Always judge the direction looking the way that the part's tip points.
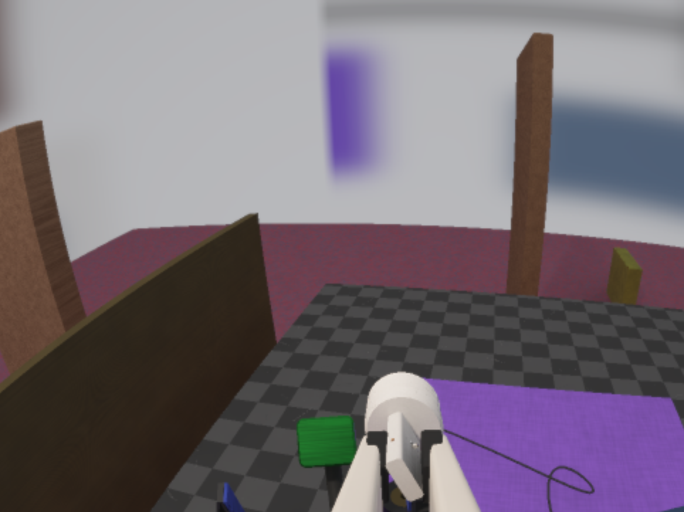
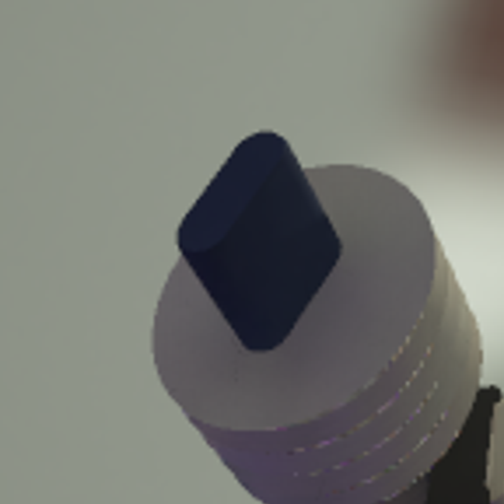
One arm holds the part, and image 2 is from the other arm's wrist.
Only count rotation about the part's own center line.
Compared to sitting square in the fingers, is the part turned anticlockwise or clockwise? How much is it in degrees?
Anticlockwise, 26°
